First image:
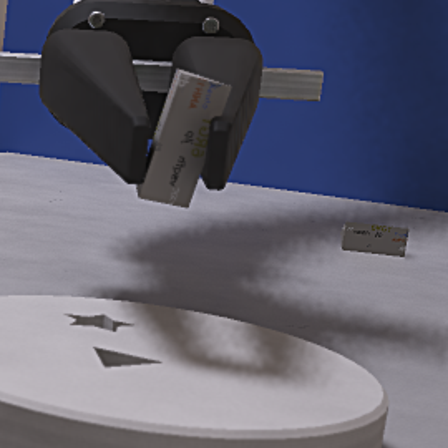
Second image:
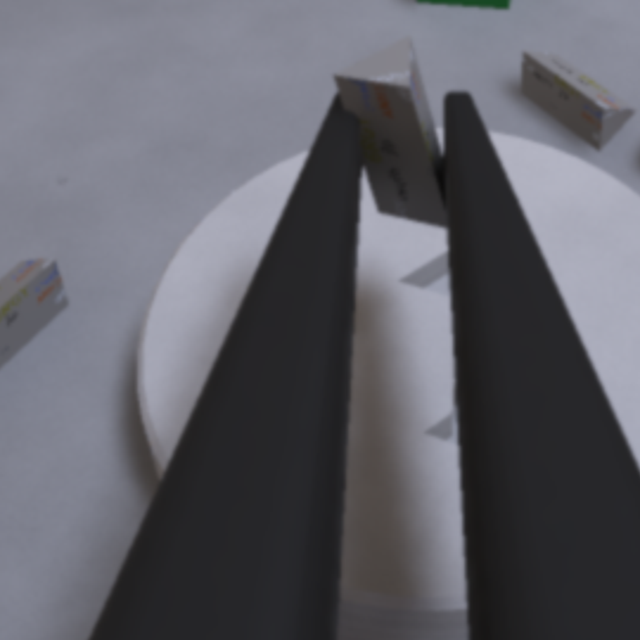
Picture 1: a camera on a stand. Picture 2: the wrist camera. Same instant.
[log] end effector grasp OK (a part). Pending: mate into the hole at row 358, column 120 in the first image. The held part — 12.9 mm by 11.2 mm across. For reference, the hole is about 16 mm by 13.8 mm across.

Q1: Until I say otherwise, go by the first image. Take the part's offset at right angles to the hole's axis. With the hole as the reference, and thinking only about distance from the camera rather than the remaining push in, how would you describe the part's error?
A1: Further from the camera than the target

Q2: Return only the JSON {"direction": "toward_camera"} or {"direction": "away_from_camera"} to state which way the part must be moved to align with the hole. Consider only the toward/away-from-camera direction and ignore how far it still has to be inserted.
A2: {"direction": "toward_camera"}

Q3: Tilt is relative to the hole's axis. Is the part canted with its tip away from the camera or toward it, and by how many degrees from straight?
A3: Tip away from the camera, 2.4°

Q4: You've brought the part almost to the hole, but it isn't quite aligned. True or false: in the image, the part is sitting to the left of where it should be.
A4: False

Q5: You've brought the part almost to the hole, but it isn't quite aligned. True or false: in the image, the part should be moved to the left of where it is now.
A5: True

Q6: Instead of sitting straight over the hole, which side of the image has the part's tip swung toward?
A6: Left

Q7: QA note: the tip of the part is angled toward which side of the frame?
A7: Left

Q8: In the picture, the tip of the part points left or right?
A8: left
